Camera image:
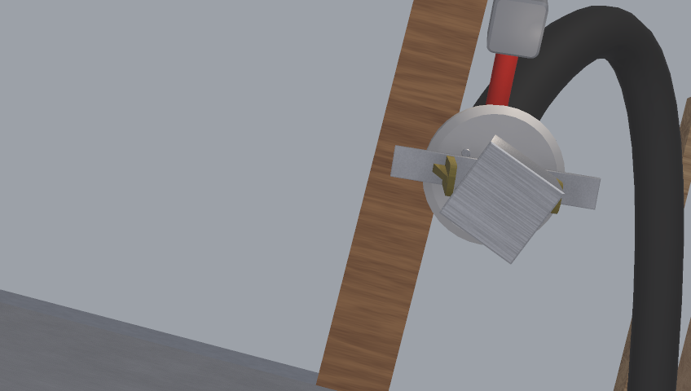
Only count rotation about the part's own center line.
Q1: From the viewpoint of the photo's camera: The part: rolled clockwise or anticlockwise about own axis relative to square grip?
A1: clockwise
